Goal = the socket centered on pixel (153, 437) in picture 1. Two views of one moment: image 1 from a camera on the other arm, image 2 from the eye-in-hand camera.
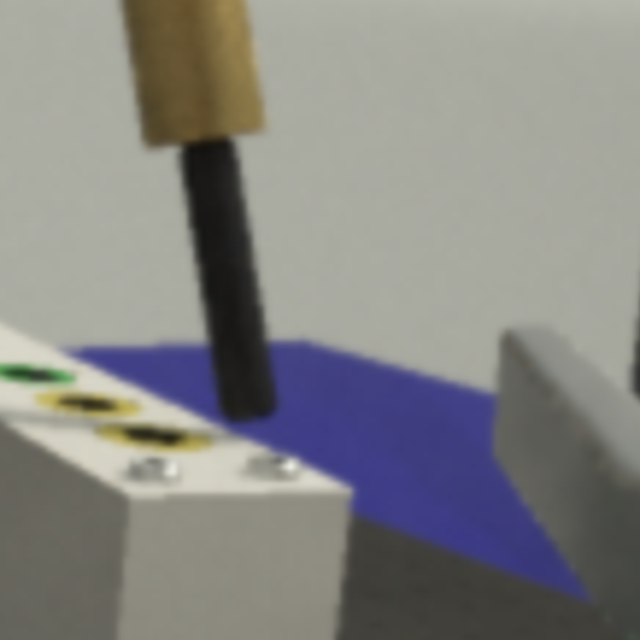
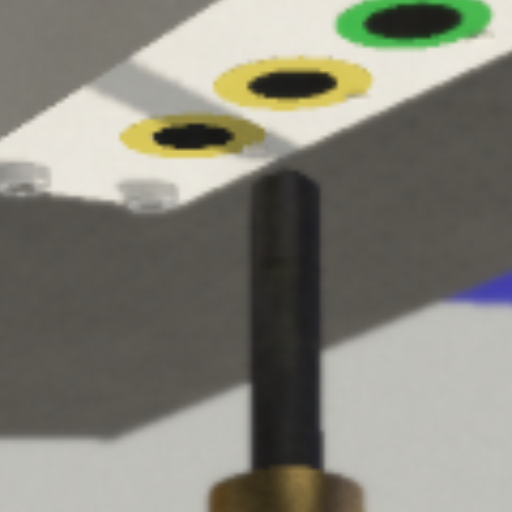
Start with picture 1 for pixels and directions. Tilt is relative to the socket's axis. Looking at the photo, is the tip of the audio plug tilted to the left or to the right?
To the right.
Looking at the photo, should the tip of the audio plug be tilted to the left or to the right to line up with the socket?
To the left.
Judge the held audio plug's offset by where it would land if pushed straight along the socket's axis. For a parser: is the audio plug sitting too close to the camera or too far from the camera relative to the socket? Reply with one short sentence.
It is too far from the camera.
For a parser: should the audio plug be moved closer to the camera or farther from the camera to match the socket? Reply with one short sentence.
It should be moved closer to the camera.
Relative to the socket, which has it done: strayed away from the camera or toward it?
away
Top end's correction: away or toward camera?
toward
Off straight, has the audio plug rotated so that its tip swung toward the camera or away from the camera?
Toward the camera
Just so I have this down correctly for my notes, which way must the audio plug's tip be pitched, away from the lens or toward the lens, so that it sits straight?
Away
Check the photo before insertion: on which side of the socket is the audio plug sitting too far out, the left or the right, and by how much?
The right, 9.9 mm
